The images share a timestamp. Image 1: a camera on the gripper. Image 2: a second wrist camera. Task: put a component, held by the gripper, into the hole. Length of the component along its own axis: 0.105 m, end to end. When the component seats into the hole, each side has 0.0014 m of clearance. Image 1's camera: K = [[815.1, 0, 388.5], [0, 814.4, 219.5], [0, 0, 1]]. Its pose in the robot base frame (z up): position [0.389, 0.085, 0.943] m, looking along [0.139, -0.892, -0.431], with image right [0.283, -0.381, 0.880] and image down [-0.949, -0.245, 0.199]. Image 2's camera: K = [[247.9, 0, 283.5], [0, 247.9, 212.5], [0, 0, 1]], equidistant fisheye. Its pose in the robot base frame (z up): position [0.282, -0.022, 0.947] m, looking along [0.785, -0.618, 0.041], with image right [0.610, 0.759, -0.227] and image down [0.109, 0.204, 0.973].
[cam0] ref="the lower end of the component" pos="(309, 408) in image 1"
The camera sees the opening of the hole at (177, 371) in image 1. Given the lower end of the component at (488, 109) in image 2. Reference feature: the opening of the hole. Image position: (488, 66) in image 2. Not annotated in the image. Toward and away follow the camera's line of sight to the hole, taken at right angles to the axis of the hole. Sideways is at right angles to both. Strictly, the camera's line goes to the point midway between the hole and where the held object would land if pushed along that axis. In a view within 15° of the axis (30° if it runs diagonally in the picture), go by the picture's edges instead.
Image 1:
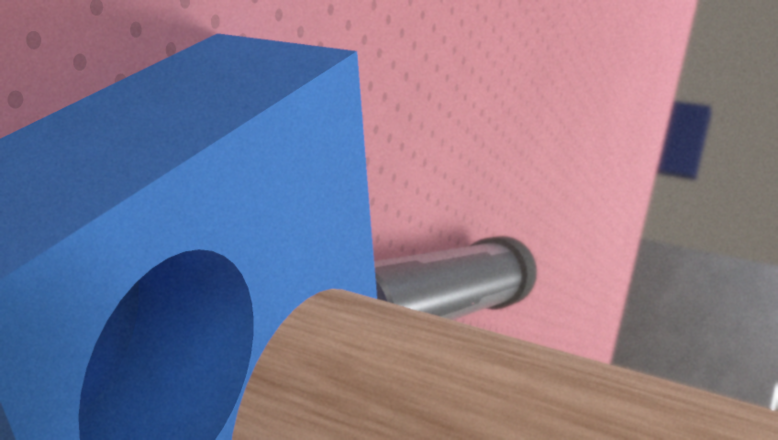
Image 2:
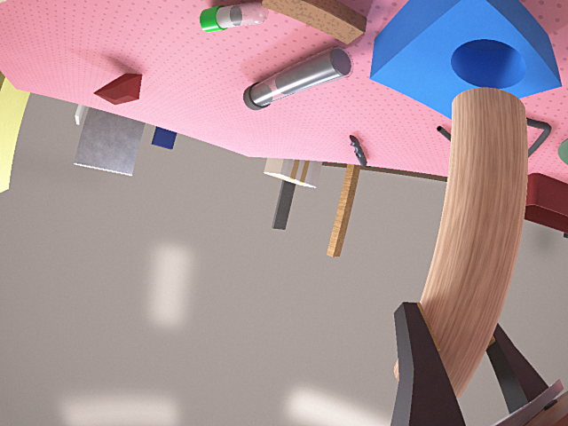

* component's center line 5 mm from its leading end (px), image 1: (342, 420)
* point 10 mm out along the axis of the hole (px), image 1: (235, 392)
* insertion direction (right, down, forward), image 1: [-0.88, -0.20, 0.43]
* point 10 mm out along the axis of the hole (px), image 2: (490, 86)
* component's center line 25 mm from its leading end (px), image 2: (488, 170)
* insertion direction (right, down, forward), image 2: [0.23, -0.97, -0.04]
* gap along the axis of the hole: 20.8 mm
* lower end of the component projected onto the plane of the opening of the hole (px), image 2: (486, 68)
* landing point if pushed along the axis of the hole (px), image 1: (185, 364)

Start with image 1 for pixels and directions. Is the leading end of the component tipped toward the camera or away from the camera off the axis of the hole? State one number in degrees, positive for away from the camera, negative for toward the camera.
+1

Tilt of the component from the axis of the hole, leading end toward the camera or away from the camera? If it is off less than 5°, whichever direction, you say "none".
none

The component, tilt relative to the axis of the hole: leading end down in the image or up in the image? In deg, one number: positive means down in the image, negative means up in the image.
0

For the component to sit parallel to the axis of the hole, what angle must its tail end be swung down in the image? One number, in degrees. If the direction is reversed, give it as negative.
0

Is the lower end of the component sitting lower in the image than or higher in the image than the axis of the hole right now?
higher

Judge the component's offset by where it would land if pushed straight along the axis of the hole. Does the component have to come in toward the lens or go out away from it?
in
